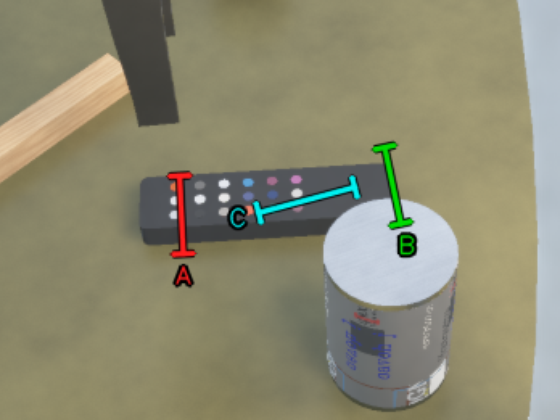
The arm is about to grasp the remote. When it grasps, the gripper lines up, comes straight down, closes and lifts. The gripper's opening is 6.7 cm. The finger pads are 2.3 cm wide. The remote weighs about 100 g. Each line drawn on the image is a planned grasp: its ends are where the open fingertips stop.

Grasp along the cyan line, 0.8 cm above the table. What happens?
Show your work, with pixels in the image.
Open fingertips: (258, 212) and (354, 187)
Way in: a finger hits the remote at (356, 164).
Answer: A finger hits the remote on the way in.
